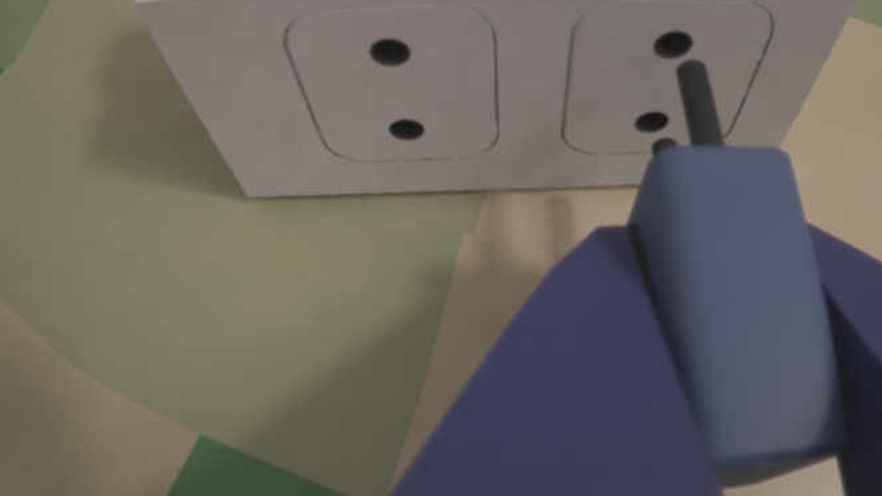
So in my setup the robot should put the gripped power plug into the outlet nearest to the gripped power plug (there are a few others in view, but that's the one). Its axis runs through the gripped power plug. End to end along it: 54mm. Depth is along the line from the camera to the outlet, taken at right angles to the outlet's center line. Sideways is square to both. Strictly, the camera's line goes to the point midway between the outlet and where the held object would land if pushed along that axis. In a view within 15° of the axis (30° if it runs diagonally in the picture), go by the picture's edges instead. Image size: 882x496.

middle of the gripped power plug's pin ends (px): (676, 108)
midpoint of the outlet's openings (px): (661, 86)
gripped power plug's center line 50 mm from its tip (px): (725, 445)
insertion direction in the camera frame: [-0.01, -0.85, 0.52]
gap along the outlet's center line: 4.7 mm
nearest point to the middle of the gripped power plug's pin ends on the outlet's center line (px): (667, 110)
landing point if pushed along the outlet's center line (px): (670, 84)
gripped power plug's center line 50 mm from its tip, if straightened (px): (734, 443)
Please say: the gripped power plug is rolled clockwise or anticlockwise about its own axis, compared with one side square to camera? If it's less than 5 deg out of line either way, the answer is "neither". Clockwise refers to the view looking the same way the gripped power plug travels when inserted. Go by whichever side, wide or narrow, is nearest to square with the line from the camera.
clockwise
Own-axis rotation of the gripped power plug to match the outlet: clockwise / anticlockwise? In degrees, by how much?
anticlockwise, 1 deg
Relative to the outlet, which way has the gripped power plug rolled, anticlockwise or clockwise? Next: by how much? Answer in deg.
clockwise, 1 deg
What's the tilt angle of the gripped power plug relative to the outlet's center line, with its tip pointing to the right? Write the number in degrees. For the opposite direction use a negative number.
1
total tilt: 1 deg
